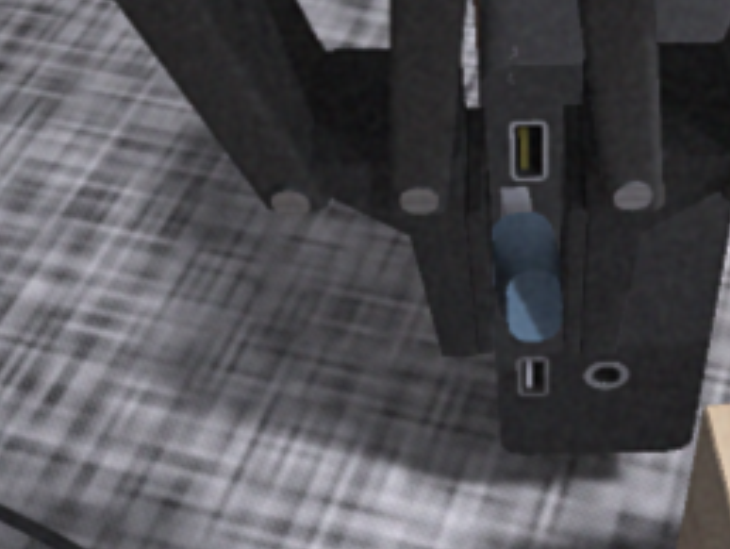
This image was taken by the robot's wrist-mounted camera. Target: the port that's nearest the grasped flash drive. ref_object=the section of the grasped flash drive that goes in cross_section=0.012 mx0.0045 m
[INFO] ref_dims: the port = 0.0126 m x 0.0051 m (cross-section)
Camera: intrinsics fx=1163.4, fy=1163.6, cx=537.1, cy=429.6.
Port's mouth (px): [528, 151]
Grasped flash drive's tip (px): [515, 220]
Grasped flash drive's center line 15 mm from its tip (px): [524, 262]
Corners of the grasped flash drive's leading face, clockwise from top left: [499, 188], [527, 186], [529, 252], [503, 254]
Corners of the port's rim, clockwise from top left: [513, 124], [542, 124], [543, 177], [515, 177]
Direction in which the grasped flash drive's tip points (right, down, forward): [-0.11, -0.58, 0.81]
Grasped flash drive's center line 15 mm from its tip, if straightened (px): [515, 288]
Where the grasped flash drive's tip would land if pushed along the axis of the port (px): [513, 128]
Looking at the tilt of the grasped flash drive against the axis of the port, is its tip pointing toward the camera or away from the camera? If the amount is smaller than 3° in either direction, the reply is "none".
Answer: Away
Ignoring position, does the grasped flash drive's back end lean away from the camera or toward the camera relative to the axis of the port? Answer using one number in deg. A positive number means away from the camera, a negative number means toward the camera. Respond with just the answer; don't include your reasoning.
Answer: -20
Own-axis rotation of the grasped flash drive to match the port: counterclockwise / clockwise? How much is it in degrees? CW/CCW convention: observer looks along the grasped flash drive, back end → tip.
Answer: 0°
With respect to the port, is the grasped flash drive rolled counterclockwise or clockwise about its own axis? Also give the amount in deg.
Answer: 0°
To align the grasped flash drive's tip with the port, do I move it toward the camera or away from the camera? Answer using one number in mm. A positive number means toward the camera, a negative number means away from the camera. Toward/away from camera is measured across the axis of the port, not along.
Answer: -5.6
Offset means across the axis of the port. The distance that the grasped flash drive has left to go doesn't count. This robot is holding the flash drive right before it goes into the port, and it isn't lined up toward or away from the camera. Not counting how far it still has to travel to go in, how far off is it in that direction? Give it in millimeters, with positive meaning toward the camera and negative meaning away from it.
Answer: +5.6 mm
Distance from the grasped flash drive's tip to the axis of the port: 6.2 mm
